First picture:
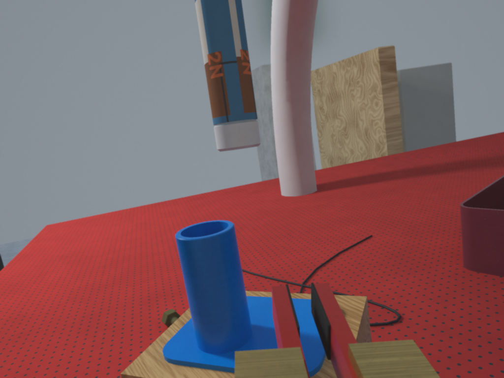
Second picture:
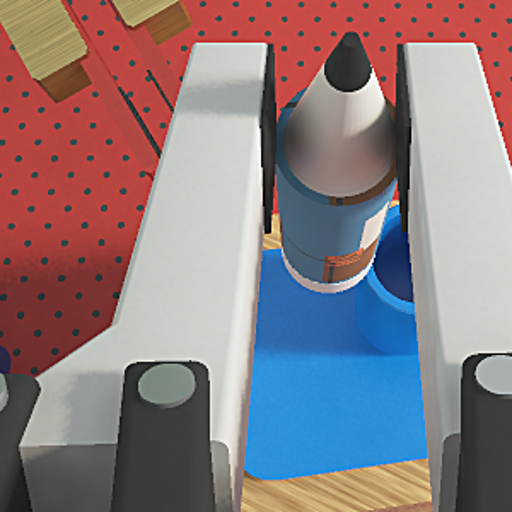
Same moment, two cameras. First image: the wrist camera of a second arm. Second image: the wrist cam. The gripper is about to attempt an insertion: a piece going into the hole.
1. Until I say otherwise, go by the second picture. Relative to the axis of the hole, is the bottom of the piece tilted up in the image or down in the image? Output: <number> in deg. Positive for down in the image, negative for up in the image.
-3
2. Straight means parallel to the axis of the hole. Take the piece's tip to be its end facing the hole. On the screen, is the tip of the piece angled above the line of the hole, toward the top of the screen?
Yes
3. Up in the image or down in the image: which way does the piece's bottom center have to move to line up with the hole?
Up
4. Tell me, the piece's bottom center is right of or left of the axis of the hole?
Left
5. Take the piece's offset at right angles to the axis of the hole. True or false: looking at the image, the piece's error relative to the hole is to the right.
False
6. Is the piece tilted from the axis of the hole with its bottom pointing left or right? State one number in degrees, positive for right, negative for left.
-1
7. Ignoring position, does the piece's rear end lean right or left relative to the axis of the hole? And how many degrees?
Right, 1°
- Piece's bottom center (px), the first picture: (239, 148)
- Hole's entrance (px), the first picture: (204, 229)
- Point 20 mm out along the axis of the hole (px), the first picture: (196, 184)
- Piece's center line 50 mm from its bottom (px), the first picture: (221, 20)
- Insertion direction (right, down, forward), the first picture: [0.15, 0.97, 0.19]
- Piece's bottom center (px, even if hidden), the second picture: (328, 247)
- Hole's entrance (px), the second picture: (419, 256)
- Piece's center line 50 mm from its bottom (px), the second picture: (336, 180)
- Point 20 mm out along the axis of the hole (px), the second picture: (426, 231)
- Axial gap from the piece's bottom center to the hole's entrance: 32 mm
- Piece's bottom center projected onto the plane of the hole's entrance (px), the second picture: (327, 285)
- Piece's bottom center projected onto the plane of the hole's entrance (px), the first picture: (251, 224)
